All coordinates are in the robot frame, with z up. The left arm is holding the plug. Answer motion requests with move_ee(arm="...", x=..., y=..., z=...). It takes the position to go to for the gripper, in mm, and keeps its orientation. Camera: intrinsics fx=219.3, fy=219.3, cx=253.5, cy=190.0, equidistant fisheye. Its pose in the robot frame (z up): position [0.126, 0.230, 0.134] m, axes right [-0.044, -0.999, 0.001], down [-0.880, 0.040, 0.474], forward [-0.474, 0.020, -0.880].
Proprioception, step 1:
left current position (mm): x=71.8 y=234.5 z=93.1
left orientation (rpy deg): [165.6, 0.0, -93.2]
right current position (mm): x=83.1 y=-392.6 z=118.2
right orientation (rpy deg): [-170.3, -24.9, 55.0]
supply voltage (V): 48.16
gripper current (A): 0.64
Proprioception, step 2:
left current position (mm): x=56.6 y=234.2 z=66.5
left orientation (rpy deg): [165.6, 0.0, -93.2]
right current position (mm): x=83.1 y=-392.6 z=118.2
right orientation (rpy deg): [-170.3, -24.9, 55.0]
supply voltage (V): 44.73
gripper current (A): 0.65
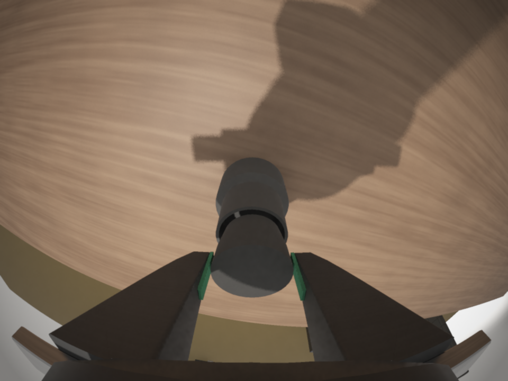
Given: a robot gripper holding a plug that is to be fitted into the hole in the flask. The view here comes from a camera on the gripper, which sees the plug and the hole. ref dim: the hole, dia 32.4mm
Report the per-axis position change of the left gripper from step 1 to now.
x=-15.2 y=-0.3 z=-26.6

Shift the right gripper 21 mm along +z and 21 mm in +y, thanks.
move_ee(arm="right", x=83.1, y=-371.6, z=139.2)

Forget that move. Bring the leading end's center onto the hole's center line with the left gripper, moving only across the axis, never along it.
move_ee(arm="left", x=56.6, y=234.4, z=66.5)
